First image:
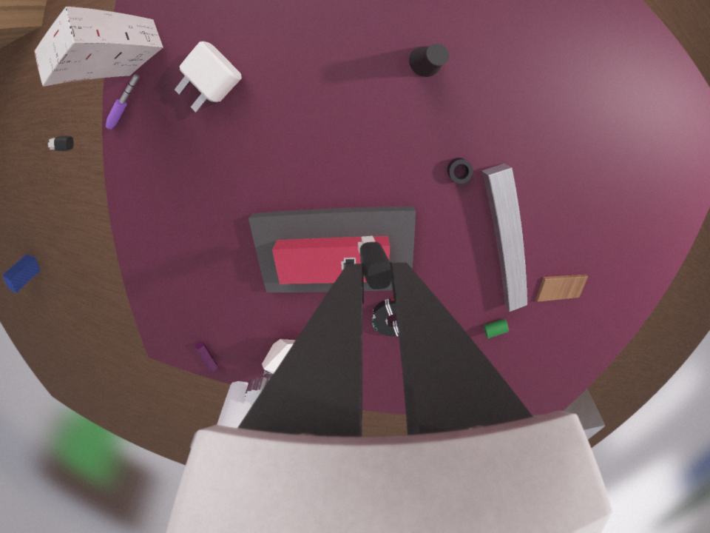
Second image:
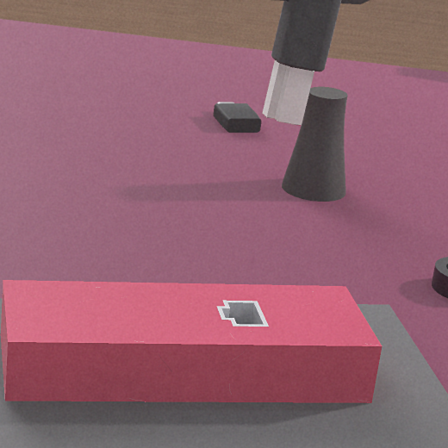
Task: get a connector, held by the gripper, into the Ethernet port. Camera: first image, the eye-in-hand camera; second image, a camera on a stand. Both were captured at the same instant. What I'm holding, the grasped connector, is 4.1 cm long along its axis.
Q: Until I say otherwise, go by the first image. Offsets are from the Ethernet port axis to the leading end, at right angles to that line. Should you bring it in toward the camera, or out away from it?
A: Out away from it

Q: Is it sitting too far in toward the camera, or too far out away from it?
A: Too far in toward the camera

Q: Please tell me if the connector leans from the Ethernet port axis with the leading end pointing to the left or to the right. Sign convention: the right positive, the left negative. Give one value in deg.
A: -7.3

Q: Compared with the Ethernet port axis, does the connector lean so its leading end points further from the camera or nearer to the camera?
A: further

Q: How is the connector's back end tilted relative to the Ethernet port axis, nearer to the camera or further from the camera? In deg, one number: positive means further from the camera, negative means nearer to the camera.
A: -7.4

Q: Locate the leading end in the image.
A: (367, 245)

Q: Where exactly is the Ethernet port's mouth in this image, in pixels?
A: (350, 265)

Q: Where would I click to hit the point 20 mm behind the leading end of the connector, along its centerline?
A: (372, 258)

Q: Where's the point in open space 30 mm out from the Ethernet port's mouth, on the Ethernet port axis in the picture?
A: (348, 288)

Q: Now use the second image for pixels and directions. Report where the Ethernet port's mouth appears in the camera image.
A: (245, 313)

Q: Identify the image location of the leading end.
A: (283, 119)

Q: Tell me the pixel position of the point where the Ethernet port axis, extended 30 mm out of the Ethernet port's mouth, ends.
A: (259, 203)

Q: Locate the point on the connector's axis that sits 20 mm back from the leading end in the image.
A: (301, 45)

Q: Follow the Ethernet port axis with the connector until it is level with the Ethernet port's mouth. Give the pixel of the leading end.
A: (266, 250)

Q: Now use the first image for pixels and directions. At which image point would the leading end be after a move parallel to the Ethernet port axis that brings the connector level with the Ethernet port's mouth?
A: (366, 219)
